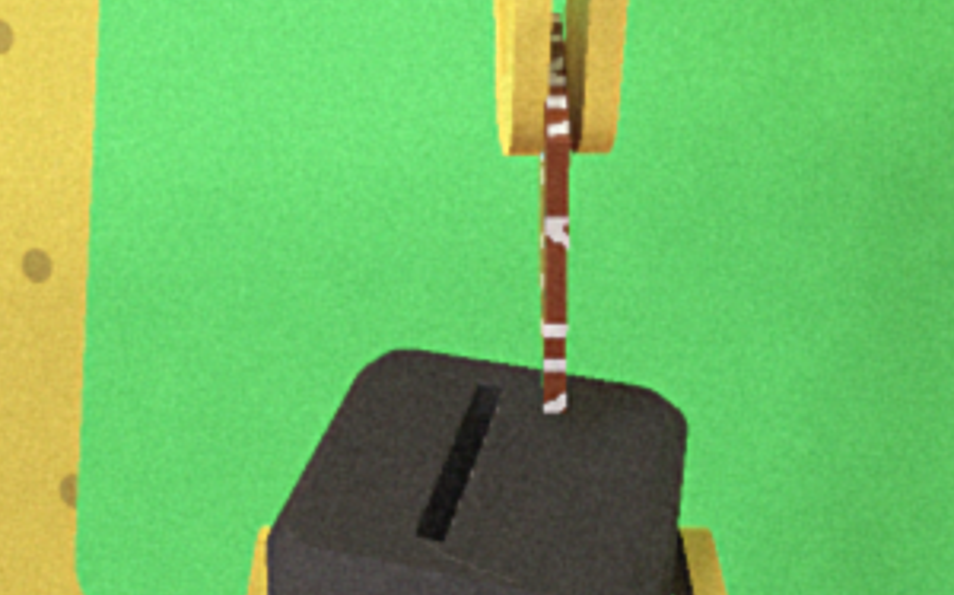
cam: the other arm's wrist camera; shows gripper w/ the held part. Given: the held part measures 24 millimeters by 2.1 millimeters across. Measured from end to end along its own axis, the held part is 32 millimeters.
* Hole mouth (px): [462, 454]
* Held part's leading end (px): [551, 333]
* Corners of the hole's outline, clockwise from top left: [478, 381], [504, 386], [443, 540], [413, 534]
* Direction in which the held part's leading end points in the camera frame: [0.04, 0.85, 0.52]
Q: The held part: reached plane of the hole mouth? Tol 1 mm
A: No
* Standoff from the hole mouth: 6 mm
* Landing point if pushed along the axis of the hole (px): [549, 377]
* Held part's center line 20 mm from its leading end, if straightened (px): [559, 164]
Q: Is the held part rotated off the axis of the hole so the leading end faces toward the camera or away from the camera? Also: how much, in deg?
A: 7° away
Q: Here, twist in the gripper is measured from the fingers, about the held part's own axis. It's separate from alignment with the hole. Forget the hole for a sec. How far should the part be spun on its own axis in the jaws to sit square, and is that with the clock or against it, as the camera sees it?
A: 6 degrees against the clock
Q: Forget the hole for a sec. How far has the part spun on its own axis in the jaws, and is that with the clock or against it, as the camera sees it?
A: 6 degrees with the clock
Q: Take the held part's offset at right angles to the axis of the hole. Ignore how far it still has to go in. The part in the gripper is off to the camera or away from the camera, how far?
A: Away from the camera, 14 mm.
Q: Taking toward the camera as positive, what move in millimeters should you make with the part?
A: 14 mm
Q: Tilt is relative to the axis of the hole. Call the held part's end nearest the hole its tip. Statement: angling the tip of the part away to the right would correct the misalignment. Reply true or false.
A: false
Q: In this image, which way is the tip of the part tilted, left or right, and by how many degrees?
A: Right, 2 degrees
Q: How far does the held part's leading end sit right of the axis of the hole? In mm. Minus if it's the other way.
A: 9
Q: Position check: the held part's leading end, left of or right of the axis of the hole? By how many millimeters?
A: 9 mm right
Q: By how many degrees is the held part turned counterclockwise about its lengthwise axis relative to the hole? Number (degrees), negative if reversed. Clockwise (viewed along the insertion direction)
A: 13
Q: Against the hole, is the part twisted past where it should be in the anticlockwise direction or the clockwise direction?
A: anticlockwise
